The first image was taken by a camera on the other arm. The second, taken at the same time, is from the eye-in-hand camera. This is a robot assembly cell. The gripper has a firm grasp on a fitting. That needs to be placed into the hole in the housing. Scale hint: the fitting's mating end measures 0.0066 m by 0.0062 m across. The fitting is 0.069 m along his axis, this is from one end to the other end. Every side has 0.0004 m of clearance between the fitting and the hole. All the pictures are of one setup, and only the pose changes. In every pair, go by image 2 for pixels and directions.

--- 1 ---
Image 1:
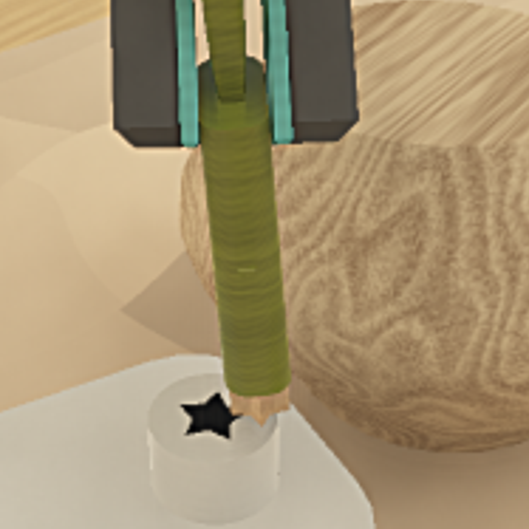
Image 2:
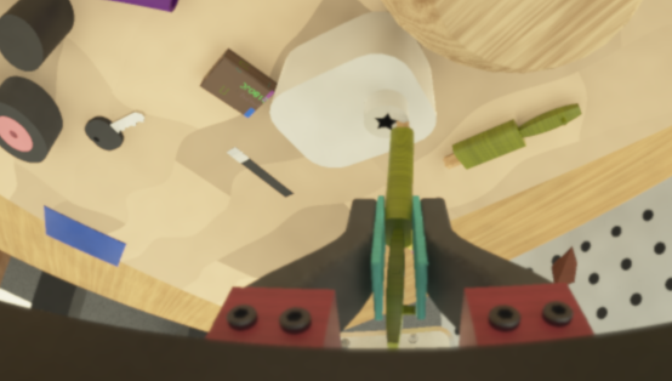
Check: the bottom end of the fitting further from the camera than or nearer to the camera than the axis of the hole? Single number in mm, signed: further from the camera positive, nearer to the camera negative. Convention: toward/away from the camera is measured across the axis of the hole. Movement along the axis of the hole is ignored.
+0.5

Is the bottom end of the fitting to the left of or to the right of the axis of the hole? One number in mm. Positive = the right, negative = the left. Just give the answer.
+5.4

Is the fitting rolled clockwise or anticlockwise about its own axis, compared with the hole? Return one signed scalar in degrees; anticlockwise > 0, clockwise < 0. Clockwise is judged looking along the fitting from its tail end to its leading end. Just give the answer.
-26

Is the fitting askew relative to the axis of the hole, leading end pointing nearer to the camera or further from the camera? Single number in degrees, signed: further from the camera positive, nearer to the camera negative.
-1

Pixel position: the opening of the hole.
(386, 122)

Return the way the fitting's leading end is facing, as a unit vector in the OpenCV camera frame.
[0.04, -0.81, 0.58]

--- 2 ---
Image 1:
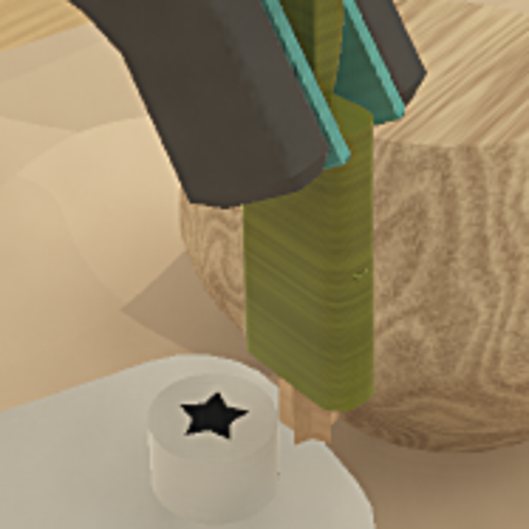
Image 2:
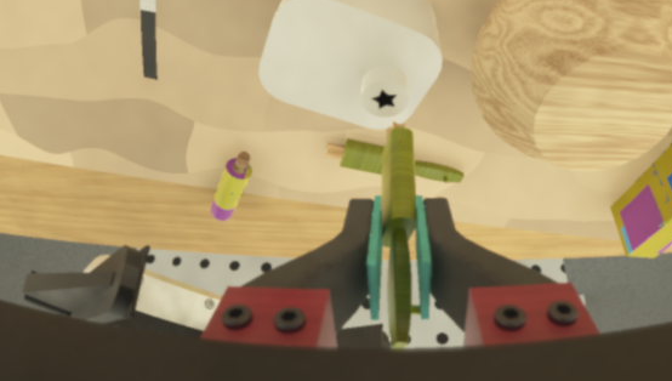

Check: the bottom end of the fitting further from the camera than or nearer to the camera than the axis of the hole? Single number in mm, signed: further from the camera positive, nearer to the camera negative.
+10.7

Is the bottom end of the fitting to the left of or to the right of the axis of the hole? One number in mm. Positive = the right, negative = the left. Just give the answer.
+3.8

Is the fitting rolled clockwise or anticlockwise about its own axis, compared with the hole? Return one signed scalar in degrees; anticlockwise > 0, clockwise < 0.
+12

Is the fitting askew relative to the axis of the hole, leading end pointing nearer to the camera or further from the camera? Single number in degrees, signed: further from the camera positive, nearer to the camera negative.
0

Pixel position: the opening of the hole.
(384, 99)

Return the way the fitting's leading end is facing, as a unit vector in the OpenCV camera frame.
[-0.01, -0.80, 0.59]

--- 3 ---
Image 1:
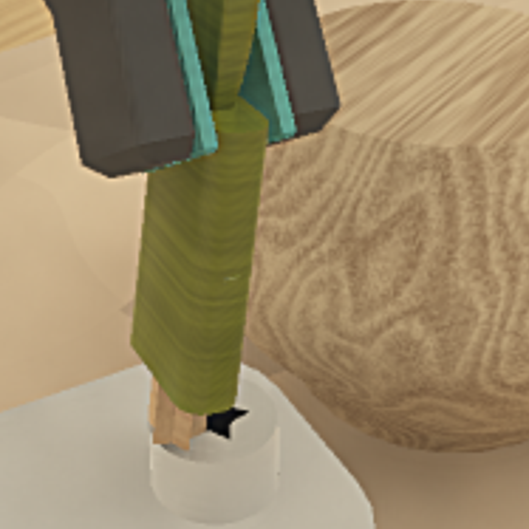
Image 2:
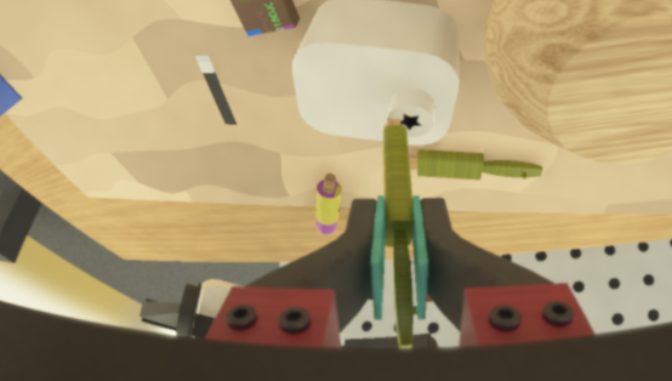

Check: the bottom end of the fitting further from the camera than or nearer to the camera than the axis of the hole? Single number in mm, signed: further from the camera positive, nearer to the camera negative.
+1.3

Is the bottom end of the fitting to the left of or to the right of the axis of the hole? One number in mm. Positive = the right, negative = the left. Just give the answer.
-5.2

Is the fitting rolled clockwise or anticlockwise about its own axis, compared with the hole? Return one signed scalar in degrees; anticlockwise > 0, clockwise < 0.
+1

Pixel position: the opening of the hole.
(410, 121)

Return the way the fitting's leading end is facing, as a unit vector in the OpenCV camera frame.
[-0.05, -0.84, 0.54]
